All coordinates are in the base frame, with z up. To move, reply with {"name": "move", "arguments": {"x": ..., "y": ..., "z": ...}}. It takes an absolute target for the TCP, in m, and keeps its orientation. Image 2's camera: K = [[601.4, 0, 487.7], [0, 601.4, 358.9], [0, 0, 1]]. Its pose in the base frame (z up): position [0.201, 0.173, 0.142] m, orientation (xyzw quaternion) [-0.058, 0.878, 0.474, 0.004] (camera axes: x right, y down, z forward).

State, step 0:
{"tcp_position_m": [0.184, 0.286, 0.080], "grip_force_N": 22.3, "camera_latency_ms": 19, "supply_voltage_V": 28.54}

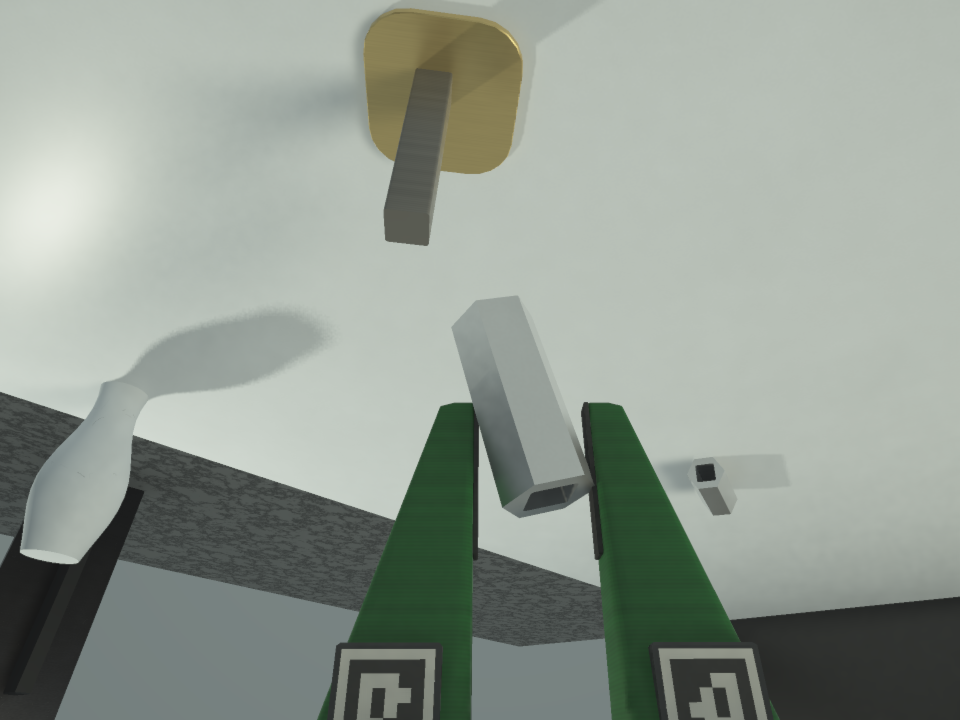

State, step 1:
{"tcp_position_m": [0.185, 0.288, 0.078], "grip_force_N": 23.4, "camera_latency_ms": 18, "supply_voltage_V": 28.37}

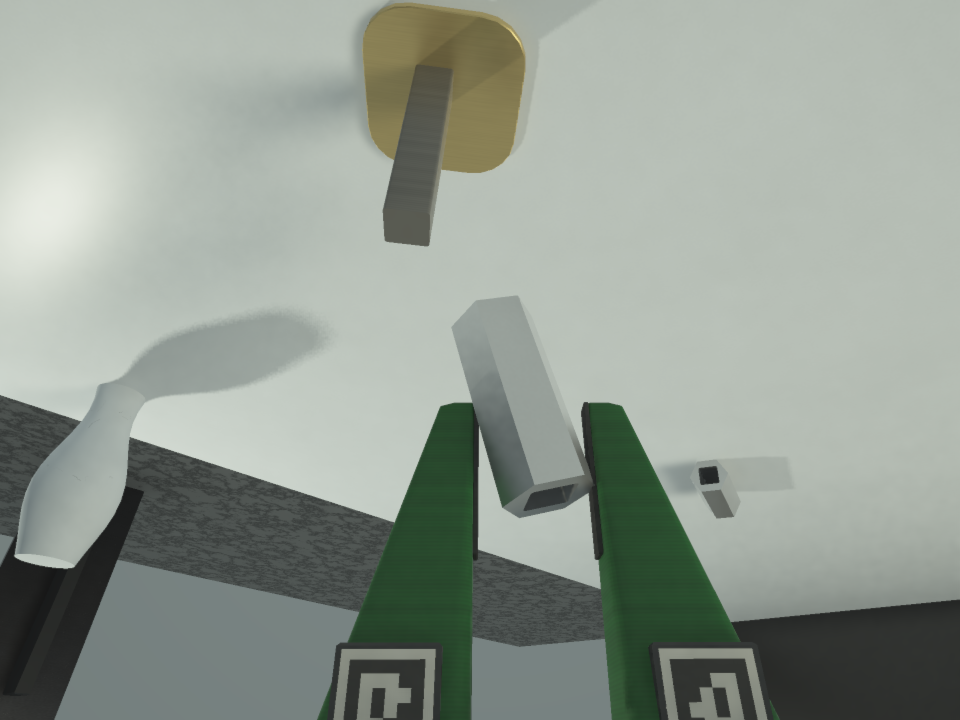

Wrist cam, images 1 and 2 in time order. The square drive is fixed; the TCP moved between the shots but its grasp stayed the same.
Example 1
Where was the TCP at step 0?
[0.184, 0.286, 0.080]

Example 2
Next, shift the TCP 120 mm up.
{"name": "move", "arguments": {"x": 0.185, "y": 0.288, "z": 0.198}}
